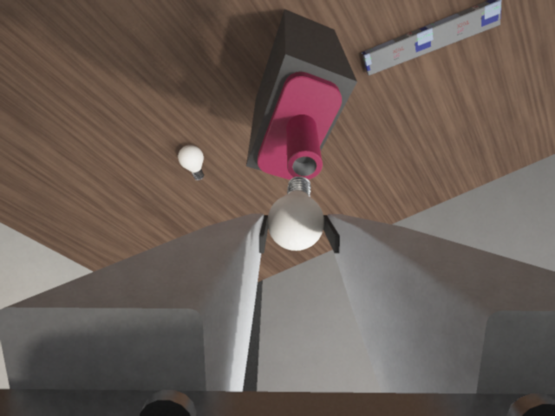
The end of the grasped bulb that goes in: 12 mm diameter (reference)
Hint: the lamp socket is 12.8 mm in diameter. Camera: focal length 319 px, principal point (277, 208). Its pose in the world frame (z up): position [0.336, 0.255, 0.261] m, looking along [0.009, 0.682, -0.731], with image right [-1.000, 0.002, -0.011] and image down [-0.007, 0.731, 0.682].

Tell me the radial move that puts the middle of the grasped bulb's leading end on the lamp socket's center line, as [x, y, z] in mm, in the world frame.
[-2.9, -5.2, 0.0]

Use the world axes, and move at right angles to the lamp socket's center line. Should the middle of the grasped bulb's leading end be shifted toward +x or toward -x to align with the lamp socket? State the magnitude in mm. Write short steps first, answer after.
Move to the right ≈ 3.5 mm, along [-0.99, -0.11, 0.00]
Move further from the camera ≈ -4.9 mm, along [-0.11, 0.99, 0.00]
x: 3.5 × -0.99 + -4.9 × -0.11 = -2.9 mm
So: -x, 2.9 mm

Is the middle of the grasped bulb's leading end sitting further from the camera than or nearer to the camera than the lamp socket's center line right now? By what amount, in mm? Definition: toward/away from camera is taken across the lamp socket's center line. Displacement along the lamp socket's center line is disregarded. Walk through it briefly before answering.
Leading end at (299, 184), lamp socket at (304, 166)
Gap along the axis ≈ 9.0 mm
Pushed straight in, it lands at (298, 174)
Its miss has a component of 7.3 px further from the camera
Scale that way ≈ 1.5 px/mm
Offset = 7.3 / 1.5 = 4.9 mm
So: Further, 4.9 mm

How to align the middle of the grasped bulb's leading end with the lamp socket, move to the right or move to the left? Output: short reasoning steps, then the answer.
Leading end at (299, 184), lamp socket at (304, 166)
Gap along the axis ≈ 9.0 mm
Pushed straight in, it lands at (298, 174)
Its miss has a component of 6.5 px to the left
Scale that way ≈ 1.86 px/mm
Offset = 6.5 / 1.86 = 3.5 mm
So: Right

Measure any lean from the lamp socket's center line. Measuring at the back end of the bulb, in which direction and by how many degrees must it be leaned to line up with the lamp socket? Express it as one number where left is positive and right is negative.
-6°

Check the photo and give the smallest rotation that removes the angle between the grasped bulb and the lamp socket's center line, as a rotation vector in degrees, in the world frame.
[0, -6, 0]

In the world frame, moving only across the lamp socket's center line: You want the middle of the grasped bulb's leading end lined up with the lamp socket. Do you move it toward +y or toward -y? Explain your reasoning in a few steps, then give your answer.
Move to the right ≈ 3.5 mm, along [-0.99, -0.11, 0.00]
Move further from the camera ≈ -4.9 mm, along [-0.11, 0.99, 0.00]
y: 3.5 × -0.11 + -4.9 × 0.99 = -5.2 mm
So: -y
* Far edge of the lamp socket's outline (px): (305, 176)
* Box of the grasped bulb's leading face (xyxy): [288, 175, 310, 192]
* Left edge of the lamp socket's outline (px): (292, 167)
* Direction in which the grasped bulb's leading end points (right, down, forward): [0.12, -0.68, 0.72]
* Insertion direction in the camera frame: [0.01, -0.68, 0.73]
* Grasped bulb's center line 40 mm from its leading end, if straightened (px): (303, 242)
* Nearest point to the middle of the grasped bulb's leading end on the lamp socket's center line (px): (305, 176)
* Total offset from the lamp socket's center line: 6.0 mm
